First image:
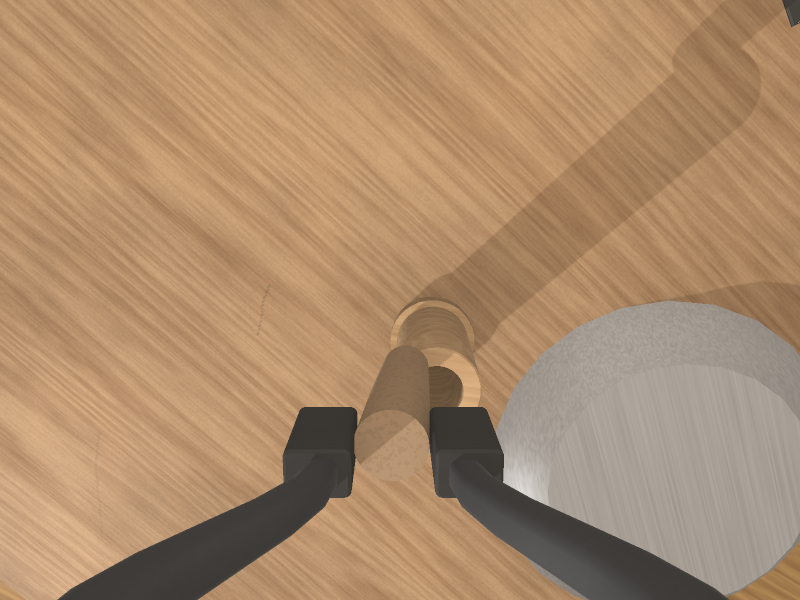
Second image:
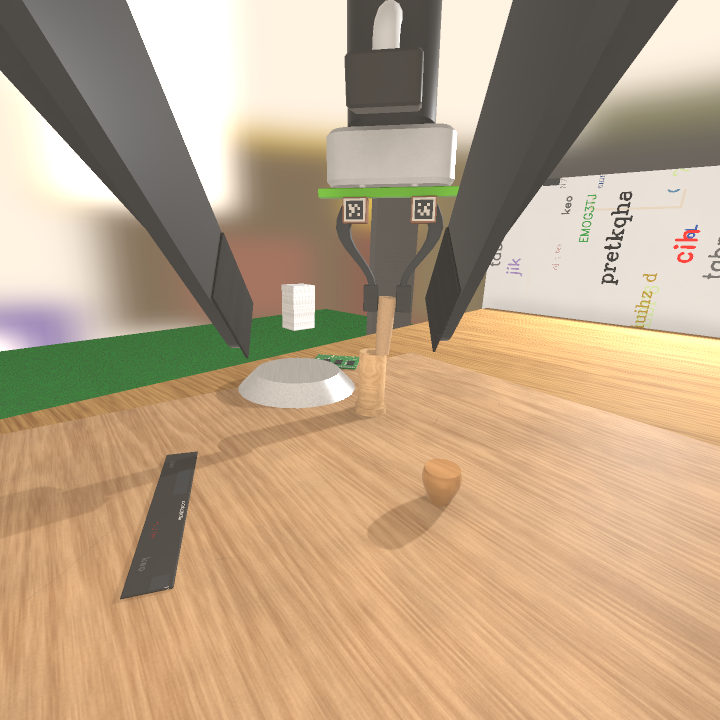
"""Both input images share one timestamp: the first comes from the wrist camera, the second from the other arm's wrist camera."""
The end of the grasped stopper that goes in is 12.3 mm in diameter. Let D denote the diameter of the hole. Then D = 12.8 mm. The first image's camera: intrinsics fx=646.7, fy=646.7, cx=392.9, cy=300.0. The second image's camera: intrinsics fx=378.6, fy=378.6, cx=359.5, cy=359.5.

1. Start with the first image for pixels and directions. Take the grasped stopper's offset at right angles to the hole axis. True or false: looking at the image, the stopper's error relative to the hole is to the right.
False

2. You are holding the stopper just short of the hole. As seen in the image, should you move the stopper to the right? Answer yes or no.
Yes
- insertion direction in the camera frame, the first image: [0.03, -0.21, 0.98]
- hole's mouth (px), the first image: (436, 391)
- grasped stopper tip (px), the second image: (381, 353)
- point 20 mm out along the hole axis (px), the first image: (439, 424)
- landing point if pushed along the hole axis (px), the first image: (406, 366)
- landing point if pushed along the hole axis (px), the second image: (381, 354)
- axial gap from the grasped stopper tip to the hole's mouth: 0.6 mm
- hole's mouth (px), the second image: (373, 351)
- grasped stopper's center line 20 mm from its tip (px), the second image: (384, 328)
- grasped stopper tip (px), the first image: (406, 367)

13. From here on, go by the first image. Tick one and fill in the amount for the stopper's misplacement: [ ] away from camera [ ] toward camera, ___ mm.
Toward camera, 6.5 mm

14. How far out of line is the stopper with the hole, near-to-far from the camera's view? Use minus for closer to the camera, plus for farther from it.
-6.5 mm
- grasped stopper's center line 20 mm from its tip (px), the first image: (400, 397)
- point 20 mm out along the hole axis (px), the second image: (374, 326)

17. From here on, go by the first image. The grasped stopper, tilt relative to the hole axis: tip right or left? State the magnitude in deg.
2 deg right

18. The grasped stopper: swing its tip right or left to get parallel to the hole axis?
left
